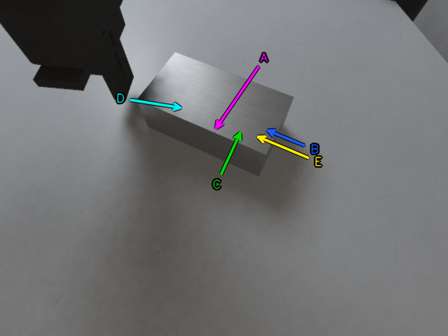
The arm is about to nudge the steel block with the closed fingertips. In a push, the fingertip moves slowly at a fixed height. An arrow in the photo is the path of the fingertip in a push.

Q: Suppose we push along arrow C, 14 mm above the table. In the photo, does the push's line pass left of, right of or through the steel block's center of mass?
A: Right of it

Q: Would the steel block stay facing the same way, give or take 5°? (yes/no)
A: no
